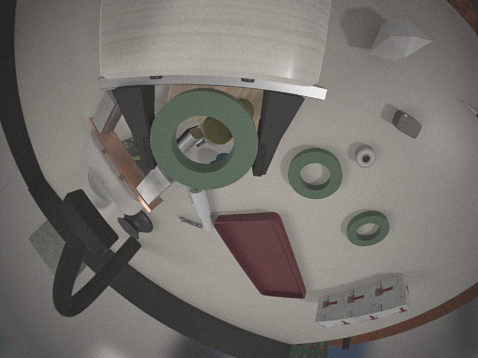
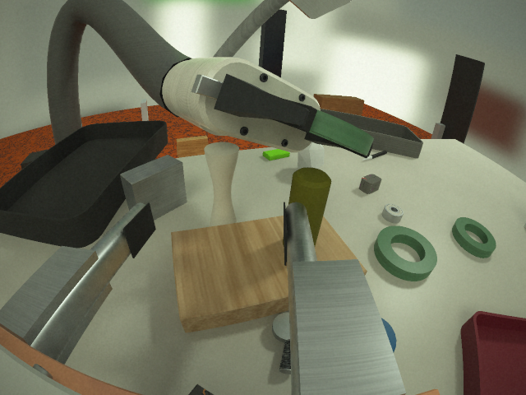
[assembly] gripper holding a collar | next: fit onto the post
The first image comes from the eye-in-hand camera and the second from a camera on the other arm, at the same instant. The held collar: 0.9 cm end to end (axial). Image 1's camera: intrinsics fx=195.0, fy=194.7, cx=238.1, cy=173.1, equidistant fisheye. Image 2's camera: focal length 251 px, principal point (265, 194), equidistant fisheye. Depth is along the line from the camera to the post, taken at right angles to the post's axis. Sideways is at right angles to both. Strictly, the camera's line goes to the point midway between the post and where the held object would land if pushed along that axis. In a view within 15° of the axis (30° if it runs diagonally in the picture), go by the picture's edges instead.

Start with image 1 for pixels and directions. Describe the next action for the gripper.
Swing the collar's back end 14° toward the top of the picture and 17° to the far side, pivoting on its leading end. Shift the collar 5 mm to the far side. Then guide it straight on.
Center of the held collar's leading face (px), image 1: (204, 138)
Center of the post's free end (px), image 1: (215, 131)
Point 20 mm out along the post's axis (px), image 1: (198, 144)
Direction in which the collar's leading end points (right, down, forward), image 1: [-0.02, -0.57, 0.82]
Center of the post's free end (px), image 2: (312, 174)
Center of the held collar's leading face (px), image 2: (317, 134)
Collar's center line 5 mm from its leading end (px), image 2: (321, 125)
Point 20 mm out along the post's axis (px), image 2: (319, 137)
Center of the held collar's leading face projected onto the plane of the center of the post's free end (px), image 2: (311, 169)
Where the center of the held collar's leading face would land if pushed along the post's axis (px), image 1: (221, 125)
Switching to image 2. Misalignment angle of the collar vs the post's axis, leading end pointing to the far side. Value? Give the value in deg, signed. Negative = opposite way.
-19
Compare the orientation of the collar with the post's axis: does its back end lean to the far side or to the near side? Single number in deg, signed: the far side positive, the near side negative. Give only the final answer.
19
